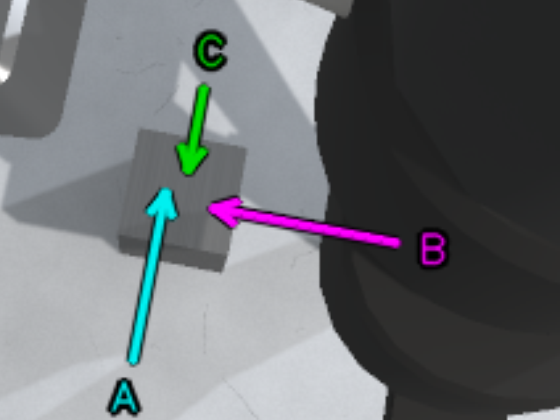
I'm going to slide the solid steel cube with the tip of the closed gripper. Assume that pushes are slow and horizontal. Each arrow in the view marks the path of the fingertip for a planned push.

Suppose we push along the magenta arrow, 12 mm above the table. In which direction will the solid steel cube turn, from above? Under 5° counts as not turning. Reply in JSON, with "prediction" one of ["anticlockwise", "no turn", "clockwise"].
{"prediction": "no turn"}
